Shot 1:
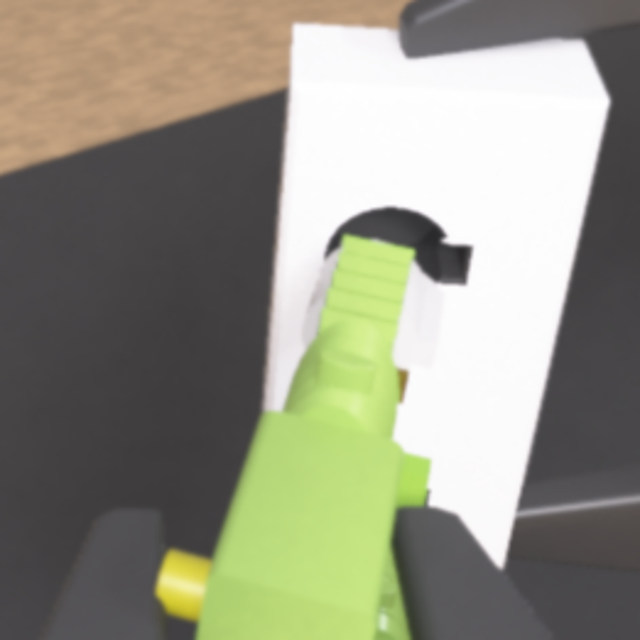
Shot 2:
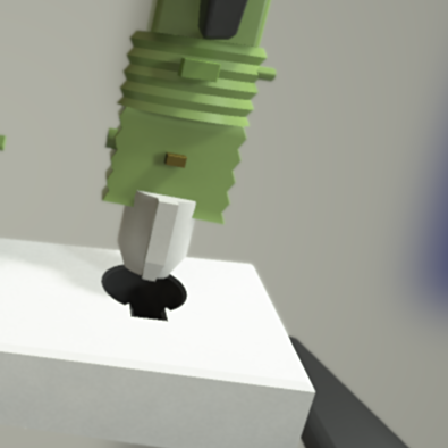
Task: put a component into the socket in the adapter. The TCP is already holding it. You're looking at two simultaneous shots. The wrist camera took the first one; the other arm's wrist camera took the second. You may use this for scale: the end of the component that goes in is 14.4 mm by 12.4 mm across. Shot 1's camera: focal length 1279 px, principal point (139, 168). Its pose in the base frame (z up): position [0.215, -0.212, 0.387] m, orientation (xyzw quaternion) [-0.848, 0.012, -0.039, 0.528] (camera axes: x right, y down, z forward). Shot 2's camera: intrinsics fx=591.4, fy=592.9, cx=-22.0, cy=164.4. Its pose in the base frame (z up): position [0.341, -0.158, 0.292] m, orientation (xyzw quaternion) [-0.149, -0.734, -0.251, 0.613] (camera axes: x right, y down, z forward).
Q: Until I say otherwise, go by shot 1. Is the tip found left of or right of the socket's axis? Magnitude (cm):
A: left, 0.16 cm
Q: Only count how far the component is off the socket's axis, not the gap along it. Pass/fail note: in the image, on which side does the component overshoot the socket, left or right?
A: Left
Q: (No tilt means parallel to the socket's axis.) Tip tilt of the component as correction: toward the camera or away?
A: As correction, the tip should be tilted 7° toward the camera.
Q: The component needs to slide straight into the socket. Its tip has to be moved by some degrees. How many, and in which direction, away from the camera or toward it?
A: 7 degrees, toward the camera.
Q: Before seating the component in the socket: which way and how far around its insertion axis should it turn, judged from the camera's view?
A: counterclockwise 4°
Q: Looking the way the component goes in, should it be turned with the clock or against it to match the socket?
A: Against it
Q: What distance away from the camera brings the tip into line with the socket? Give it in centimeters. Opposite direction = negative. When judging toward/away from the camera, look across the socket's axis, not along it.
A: 0.05
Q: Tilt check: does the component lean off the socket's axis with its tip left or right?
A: right
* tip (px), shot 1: (375, 271)
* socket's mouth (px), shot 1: (388, 259)
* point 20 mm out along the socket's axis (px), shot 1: (398, 368)
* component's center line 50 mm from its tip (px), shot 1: (303, 563)
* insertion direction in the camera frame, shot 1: [0.11, -0.51, 0.85]
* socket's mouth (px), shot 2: (143, 286)
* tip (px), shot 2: (146, 268)
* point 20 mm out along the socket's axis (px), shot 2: (160, 187)
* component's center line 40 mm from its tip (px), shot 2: (196, 49)
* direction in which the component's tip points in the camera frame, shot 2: [-0.14, 0.96, 0.24]
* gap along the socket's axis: 0.29 cm
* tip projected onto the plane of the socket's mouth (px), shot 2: (143, 281)
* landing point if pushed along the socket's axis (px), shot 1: (374, 257)
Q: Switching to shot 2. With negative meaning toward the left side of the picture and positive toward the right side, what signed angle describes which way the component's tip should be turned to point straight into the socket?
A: +3°
